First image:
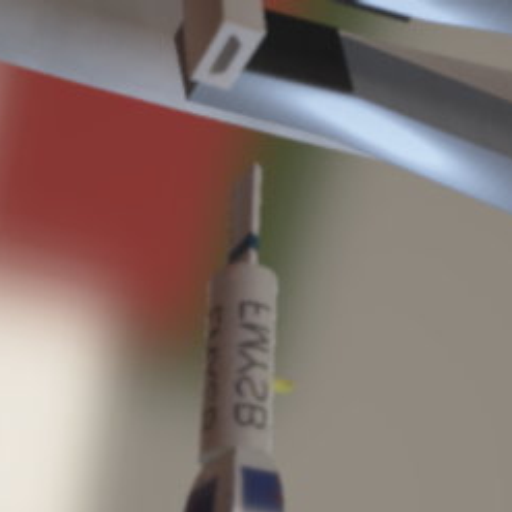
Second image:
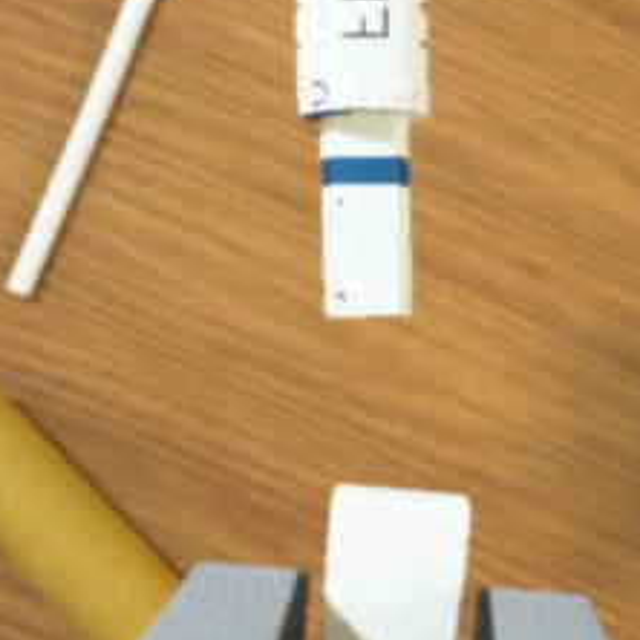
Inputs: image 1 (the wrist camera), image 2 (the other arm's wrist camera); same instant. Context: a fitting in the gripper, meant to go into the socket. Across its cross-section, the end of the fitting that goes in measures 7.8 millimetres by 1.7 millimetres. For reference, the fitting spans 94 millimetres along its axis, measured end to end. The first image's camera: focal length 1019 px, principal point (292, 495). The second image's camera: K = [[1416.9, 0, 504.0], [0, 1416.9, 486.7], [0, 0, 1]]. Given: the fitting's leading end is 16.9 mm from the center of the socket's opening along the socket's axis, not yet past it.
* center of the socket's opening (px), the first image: (226, 56)
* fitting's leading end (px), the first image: (247, 176)
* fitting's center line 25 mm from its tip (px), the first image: (240, 329)
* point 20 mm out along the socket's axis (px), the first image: (237, 167)
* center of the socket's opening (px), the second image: (402, 495)
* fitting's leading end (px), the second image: (368, 315)
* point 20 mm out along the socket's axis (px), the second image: (422, 285)
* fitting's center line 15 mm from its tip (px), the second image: (364, 147)
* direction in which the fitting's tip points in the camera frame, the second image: [0.02, 1.00, 0.07]
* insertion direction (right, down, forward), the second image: [-0.10, 0.98, 0.16]
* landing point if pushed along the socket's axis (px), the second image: (352, 498)
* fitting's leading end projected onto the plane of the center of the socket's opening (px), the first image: (238, 85)
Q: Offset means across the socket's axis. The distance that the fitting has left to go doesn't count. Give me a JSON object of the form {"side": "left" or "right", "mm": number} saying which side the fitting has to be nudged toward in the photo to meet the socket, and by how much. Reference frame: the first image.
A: {"side": "left", "mm": 1.3}
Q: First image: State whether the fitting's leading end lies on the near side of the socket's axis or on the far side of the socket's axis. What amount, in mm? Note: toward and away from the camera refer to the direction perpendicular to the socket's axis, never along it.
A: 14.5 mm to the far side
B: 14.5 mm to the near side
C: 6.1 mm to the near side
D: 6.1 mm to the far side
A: D
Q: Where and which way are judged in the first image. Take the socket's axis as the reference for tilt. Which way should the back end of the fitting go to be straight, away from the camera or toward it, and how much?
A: Toward the camera, 3.0 degrees.
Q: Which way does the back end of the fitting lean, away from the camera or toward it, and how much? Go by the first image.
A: Away from the camera, 3.0 degrees.
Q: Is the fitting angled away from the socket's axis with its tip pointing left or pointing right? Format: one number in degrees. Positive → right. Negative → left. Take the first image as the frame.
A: 7.9
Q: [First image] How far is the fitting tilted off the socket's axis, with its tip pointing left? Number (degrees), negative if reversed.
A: -7.9
